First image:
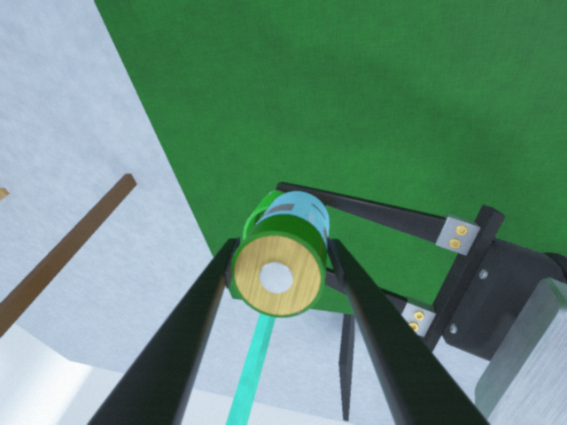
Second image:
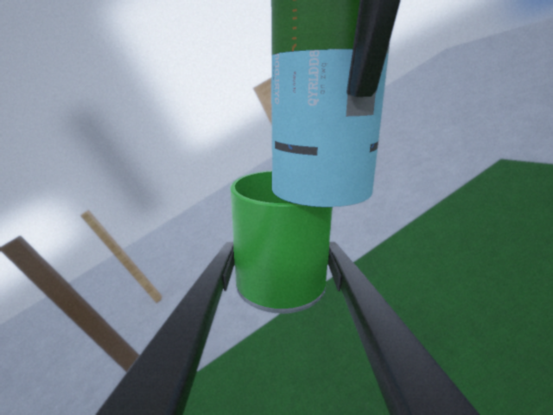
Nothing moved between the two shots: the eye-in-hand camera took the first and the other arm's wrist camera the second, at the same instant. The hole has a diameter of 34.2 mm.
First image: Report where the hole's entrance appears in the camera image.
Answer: (276, 238)
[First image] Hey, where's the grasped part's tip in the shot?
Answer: (297, 221)
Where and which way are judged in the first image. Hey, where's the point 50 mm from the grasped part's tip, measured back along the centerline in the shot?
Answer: (281, 262)
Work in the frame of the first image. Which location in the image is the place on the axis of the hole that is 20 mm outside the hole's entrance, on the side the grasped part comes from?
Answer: (270, 253)
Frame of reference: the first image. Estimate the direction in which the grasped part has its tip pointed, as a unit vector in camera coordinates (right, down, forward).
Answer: [0.16, -0.28, 0.95]
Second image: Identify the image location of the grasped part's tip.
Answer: (321, 189)
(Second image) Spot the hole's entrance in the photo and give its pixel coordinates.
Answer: (282, 184)
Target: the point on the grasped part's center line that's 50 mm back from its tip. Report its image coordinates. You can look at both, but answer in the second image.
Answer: (330, 17)
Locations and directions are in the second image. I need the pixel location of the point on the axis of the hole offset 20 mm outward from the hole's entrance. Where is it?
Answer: (283, 128)
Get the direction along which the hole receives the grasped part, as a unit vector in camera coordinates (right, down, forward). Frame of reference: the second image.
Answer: [-0.01, 0.92, 0.40]
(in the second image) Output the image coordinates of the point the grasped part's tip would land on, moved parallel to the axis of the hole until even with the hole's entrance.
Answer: (321, 193)
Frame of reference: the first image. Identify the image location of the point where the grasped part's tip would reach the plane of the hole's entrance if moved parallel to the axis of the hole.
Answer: (297, 221)
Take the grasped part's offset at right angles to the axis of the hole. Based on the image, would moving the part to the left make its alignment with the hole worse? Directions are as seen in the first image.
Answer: No
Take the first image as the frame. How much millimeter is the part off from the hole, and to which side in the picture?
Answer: 8 mm to the right
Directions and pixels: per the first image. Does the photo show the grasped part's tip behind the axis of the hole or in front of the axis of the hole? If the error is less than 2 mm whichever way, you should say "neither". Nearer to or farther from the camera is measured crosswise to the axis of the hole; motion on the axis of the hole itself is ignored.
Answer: in front
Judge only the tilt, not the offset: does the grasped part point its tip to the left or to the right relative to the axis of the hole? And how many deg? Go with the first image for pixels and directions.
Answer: right, 2°
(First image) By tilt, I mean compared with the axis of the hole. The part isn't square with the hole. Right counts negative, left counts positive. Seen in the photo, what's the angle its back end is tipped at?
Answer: 2°
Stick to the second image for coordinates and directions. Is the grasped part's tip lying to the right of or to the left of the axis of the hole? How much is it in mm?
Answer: right, 14 mm
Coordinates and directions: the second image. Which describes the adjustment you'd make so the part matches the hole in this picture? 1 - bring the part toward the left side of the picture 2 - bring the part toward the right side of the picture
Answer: 1
